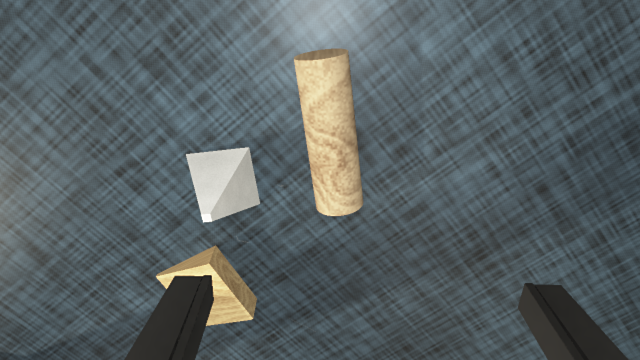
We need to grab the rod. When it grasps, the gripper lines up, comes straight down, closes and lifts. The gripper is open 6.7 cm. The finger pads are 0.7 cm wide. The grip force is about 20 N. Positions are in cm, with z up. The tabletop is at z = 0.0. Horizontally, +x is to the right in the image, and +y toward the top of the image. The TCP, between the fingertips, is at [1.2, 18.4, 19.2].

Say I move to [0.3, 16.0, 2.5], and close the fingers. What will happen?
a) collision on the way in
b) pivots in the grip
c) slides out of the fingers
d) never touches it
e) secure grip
c

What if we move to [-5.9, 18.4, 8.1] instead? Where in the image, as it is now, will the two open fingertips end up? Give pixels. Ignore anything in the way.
[106, 124] and [259, 129]

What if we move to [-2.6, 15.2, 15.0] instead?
[136, 283] and [338, 288]
